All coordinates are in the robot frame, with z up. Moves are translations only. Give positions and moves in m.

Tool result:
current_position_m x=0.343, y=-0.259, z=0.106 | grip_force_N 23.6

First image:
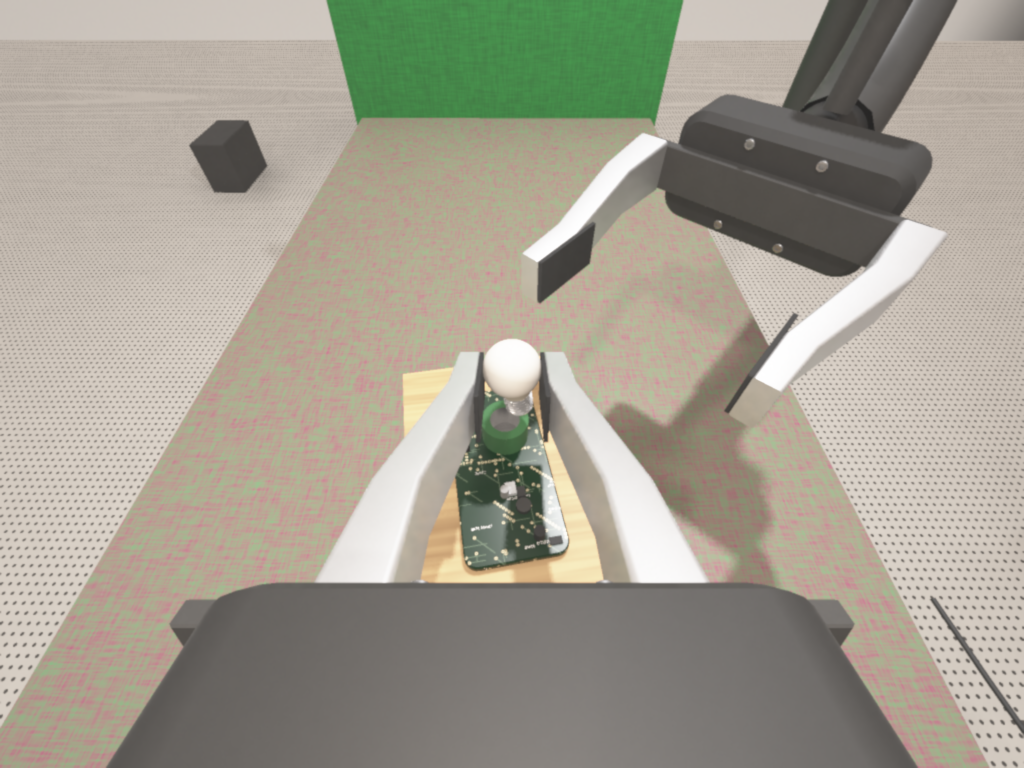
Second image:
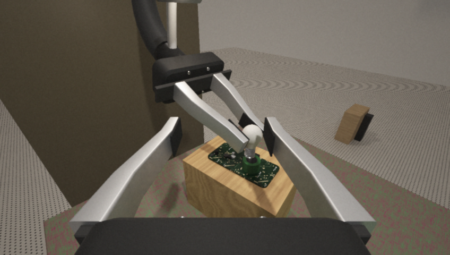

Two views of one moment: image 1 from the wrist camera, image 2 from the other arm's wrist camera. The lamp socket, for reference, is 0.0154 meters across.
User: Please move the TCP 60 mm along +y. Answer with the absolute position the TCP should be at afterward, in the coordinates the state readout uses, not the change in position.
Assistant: x=0.343, y=-0.199, z=0.106
